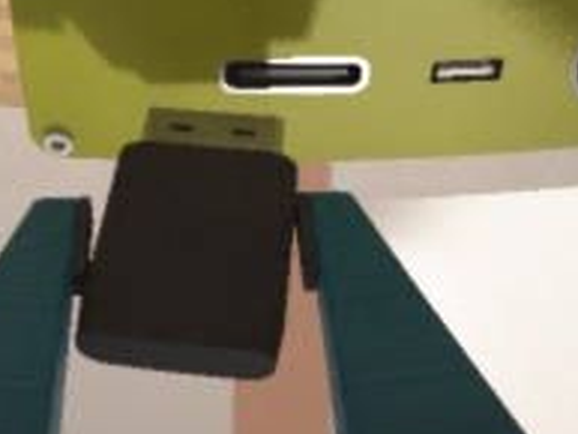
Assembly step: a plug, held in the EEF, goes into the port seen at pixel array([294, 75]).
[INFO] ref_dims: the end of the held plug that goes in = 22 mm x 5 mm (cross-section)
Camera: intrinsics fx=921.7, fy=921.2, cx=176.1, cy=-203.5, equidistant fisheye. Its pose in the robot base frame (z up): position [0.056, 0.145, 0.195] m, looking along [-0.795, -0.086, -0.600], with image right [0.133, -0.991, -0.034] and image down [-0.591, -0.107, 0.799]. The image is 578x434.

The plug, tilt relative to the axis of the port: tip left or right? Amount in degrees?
right, 6°
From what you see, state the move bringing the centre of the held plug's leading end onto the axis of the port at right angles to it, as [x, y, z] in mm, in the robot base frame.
[5.3, -11.8, -1.8]
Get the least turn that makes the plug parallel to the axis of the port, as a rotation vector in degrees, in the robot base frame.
[4, 6, -3]
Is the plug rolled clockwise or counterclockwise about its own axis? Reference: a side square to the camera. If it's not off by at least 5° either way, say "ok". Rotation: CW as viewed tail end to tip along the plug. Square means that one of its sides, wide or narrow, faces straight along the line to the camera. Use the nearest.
counterclockwise
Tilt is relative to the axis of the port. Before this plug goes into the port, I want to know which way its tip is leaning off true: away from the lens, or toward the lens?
Toward the lens
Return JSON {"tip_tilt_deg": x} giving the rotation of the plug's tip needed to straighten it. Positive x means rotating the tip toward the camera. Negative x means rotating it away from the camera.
{"tip_tilt_deg": -5}
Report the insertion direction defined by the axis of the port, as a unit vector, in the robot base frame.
[-0.49, -0.09, -0.87]
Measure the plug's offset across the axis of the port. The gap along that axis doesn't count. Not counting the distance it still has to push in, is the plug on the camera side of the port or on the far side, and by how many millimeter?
On the far side, 3 mm.
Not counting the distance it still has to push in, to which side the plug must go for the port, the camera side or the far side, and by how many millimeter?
To the camera side, 3 mm.
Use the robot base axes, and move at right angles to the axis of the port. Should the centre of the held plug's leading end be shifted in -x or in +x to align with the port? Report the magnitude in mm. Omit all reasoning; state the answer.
+x, 5 mm
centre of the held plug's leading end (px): (215, 120)
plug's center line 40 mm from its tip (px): (177, 338)
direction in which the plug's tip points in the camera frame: [0.15, -0.47, 0.87]
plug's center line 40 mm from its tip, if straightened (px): (208, 326)
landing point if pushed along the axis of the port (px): (216, 92)
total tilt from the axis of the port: 8°
